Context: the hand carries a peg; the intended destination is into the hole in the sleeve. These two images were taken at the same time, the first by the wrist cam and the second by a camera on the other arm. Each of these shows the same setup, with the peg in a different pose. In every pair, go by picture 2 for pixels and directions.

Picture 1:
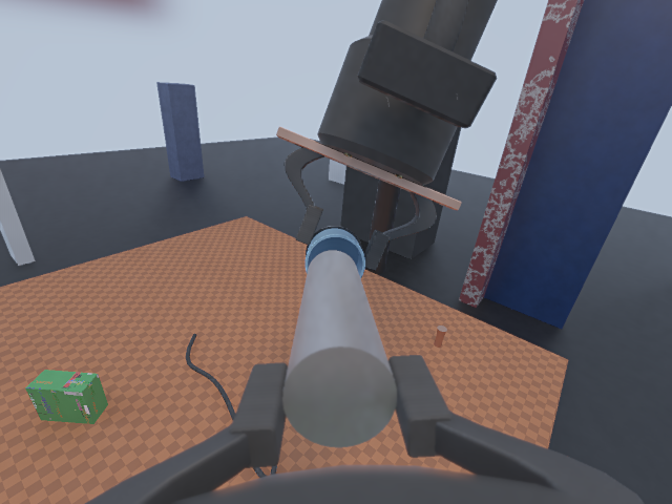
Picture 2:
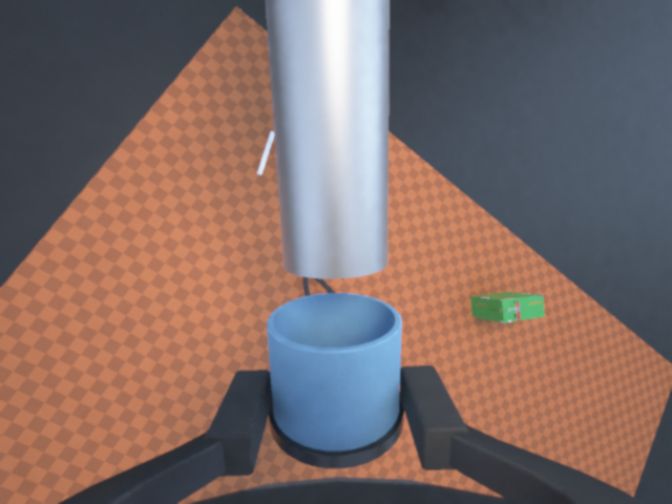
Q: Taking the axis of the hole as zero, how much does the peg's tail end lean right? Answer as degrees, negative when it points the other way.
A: -0.6

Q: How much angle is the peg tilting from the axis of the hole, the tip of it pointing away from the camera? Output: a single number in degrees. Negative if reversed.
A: -0.8

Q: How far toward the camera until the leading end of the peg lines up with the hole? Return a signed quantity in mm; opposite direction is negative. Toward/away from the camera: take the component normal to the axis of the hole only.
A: 3.2
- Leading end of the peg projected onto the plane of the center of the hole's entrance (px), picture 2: (336, 311)

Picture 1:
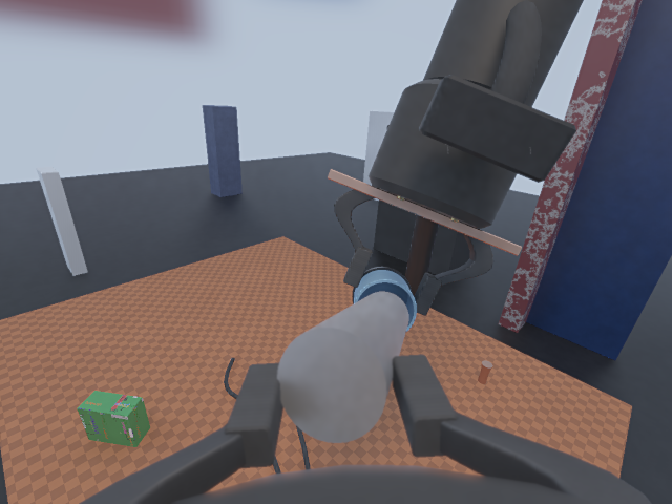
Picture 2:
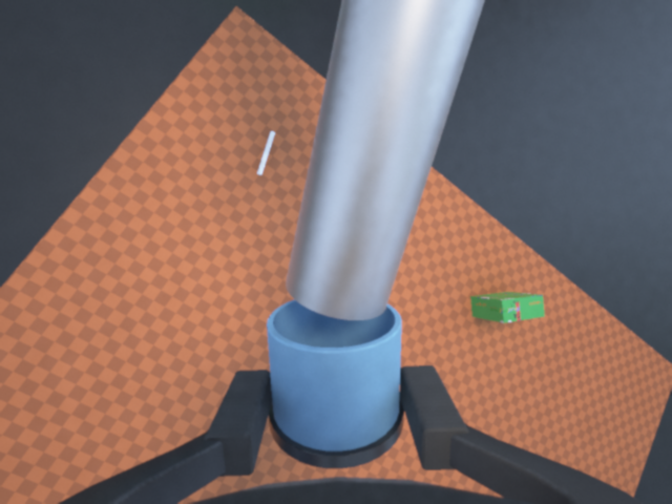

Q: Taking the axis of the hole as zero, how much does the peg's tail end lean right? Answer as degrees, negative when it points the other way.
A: 14.2

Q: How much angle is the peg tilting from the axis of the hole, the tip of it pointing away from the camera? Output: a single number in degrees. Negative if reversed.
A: 5.8

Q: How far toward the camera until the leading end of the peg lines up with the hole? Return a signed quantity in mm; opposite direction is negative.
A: 1.9
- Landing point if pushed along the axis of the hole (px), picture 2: (336, 313)

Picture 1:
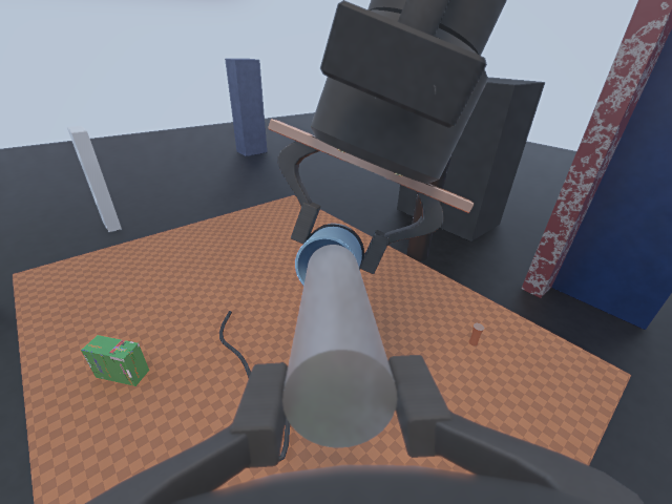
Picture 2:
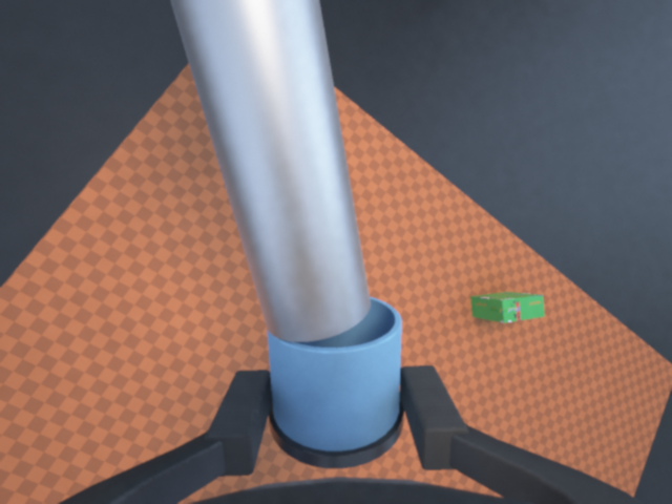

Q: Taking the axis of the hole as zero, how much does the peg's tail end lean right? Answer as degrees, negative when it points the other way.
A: -9.6

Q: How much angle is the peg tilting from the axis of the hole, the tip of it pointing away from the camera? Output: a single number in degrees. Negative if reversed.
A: 5.0

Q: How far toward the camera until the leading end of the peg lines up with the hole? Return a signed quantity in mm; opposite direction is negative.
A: -1.7
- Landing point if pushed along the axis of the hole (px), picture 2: (318, 319)

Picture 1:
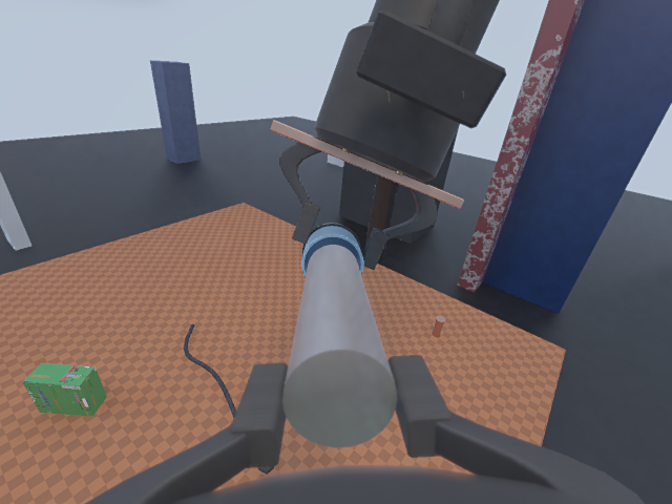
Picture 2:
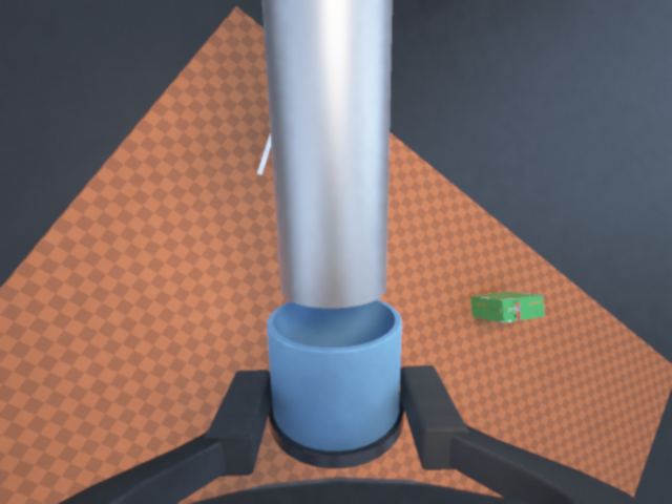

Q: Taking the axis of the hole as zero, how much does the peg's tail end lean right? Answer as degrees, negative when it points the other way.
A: 0.0

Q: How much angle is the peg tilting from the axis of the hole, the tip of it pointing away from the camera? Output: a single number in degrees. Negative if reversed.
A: 0.0

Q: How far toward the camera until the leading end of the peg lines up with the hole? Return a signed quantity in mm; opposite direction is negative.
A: 0.0
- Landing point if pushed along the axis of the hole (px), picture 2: (334, 316)

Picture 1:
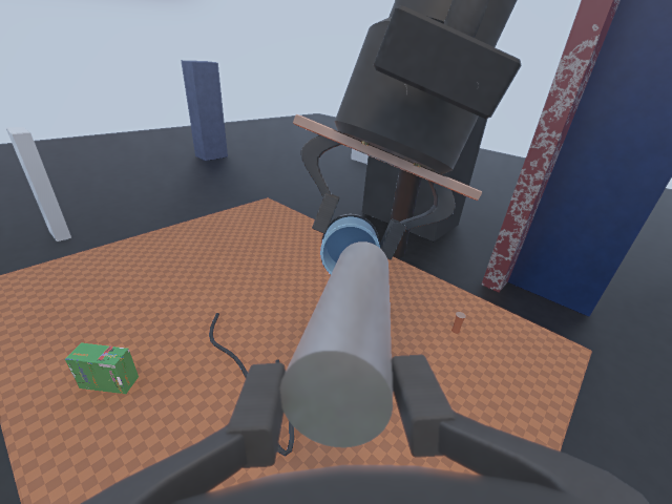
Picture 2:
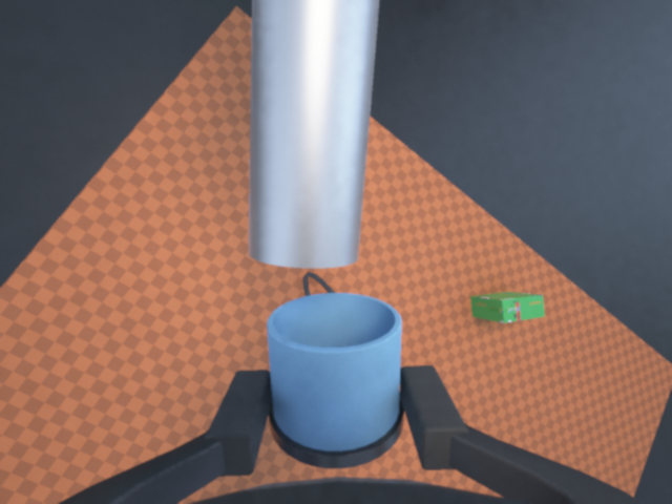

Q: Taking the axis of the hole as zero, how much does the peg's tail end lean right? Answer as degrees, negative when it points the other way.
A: 5.1

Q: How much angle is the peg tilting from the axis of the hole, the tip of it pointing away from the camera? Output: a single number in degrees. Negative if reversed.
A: -2.4
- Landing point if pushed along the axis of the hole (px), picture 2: (306, 317)
